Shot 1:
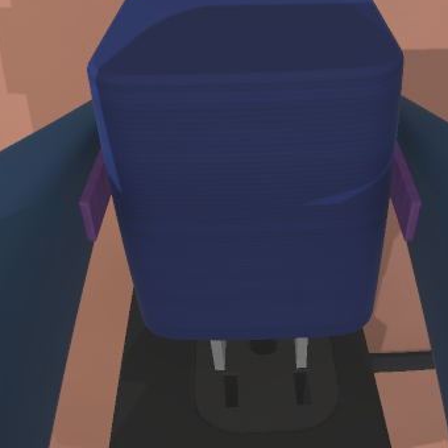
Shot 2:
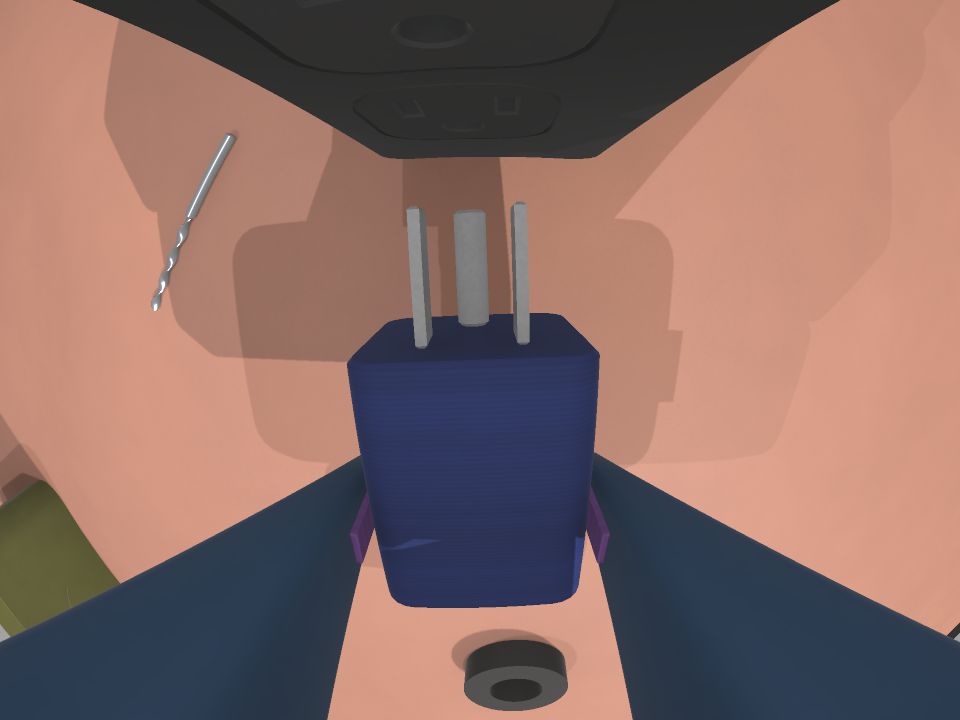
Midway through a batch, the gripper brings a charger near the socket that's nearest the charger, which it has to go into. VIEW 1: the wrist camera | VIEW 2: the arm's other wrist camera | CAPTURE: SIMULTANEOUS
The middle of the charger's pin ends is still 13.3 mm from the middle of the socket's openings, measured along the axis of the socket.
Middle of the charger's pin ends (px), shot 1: (260, 331)
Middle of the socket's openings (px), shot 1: (265, 366)
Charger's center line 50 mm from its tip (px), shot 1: (247, 75)
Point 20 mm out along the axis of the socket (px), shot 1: (267, 303)
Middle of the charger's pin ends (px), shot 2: (468, 207)
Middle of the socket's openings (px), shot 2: (460, 117)
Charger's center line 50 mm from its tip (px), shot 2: (481, 517)
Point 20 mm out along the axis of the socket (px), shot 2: (460, 255)
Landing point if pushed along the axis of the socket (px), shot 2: (468, 115)
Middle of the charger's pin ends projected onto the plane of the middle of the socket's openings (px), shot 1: (259, 370)
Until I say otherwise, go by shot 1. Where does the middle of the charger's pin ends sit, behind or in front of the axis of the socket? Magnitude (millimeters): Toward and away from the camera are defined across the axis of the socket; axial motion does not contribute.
In front, 1 mm
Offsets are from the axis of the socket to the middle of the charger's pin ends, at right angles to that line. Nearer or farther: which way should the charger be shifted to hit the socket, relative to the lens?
Farther
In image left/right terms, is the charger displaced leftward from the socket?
Yes
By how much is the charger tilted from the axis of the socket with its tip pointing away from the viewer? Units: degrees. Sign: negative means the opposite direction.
1
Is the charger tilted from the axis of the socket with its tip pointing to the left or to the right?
Right
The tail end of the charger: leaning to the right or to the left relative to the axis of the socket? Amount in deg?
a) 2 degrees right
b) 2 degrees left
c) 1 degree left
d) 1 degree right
b
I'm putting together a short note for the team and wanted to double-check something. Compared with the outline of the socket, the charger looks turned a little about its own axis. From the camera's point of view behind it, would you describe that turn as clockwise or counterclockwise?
Clockwise
